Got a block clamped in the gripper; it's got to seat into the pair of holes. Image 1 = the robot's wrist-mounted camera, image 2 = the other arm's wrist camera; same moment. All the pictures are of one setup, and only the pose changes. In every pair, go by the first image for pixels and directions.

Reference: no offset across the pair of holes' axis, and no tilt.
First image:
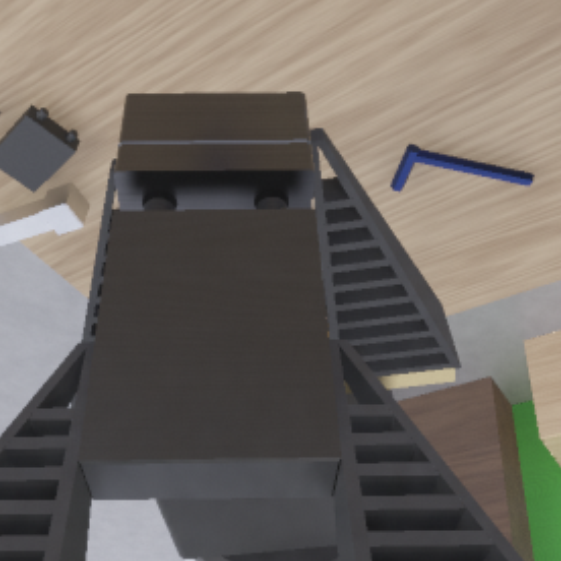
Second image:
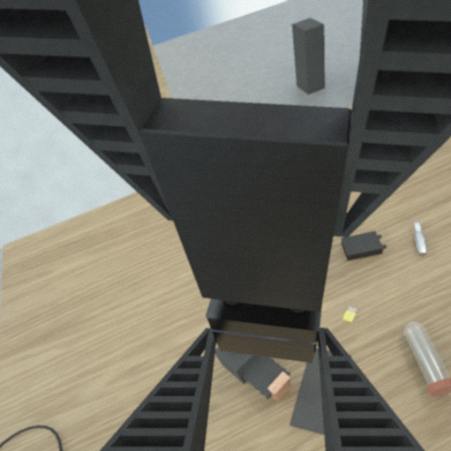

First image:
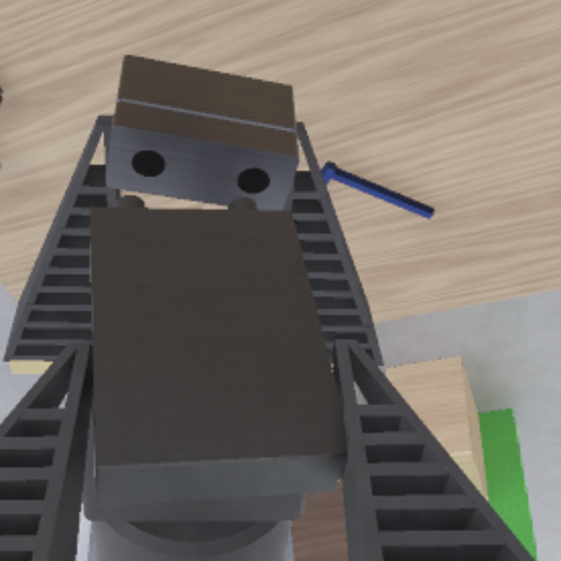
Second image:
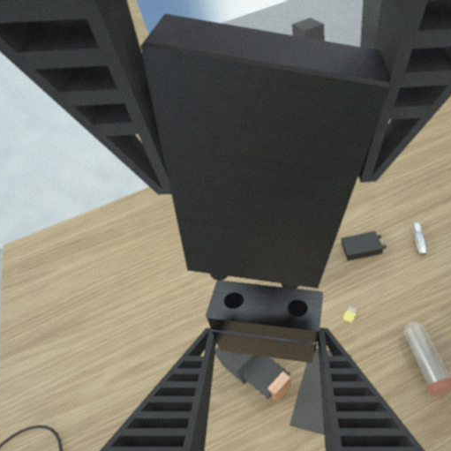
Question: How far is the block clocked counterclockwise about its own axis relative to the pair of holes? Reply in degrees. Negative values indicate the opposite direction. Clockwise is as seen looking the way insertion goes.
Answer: 3.7
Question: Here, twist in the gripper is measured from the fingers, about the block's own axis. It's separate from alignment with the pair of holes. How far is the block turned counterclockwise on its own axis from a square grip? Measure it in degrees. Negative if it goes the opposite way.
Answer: -9.0
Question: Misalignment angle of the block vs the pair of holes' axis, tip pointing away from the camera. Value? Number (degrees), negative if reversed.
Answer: -0.5
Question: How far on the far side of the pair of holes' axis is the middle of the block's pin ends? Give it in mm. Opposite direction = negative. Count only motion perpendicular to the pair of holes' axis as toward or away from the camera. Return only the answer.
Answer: -1.4
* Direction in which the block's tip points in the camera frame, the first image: [-0.14, -0.78, 0.61]

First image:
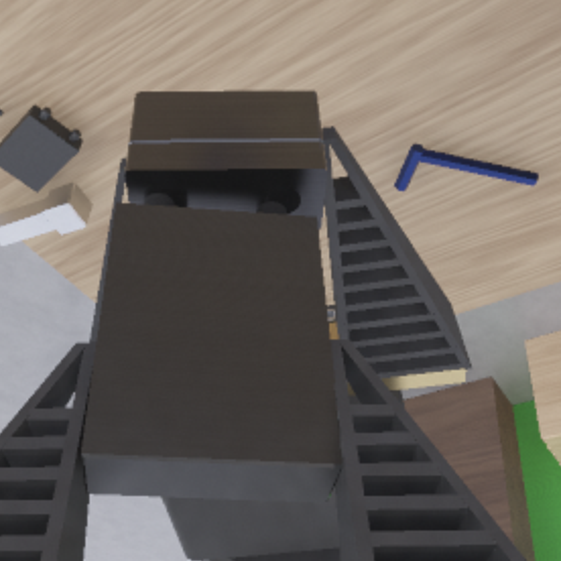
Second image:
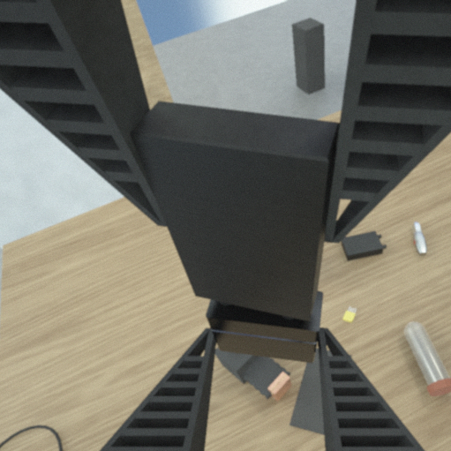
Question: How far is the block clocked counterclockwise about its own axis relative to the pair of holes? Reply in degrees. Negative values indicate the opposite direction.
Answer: -6.3
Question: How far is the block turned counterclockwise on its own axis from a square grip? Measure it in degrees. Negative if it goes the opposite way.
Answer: -6.3
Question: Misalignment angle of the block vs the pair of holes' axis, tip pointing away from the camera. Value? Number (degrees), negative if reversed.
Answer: 0.0
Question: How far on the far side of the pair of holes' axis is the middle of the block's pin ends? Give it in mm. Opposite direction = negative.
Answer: 1.1
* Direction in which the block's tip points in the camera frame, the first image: [-0.01, -0.78, 0.63]
